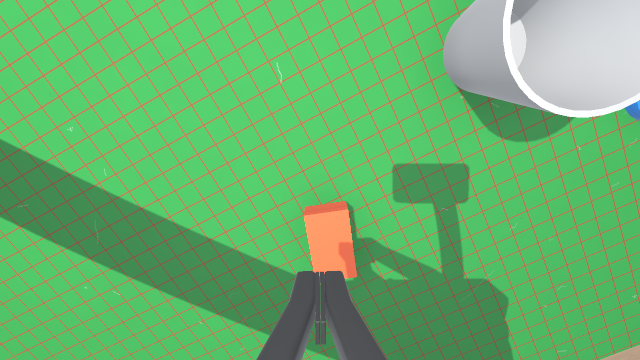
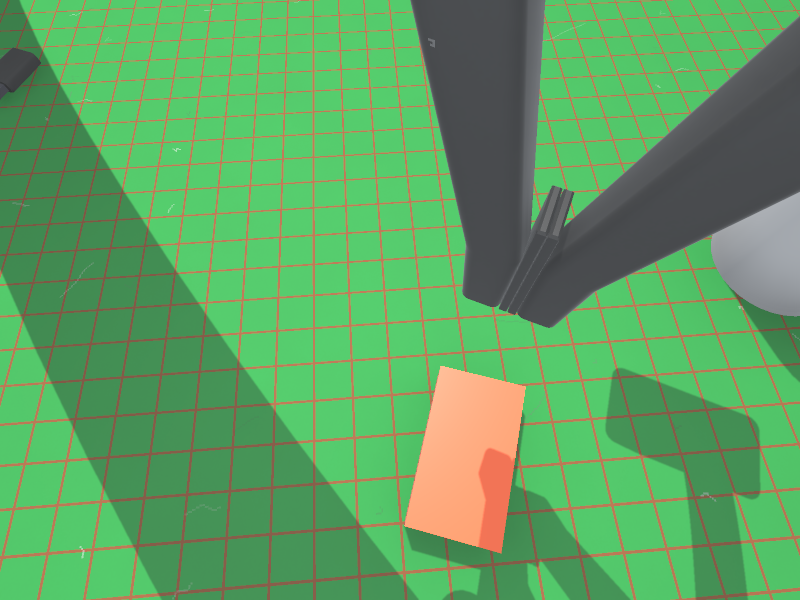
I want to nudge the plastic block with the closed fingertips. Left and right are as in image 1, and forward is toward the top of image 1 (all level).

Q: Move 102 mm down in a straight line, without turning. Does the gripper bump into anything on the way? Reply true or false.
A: true
